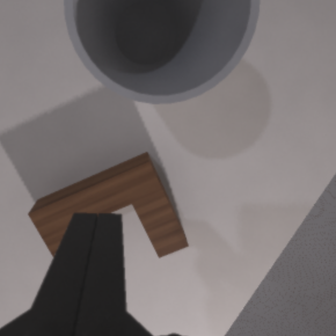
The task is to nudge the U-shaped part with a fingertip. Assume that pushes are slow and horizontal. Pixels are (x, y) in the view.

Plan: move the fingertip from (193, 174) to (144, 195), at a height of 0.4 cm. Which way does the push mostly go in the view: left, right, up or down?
left

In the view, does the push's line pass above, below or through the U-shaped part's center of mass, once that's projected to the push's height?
Through it

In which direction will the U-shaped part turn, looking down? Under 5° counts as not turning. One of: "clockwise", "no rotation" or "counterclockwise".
no rotation
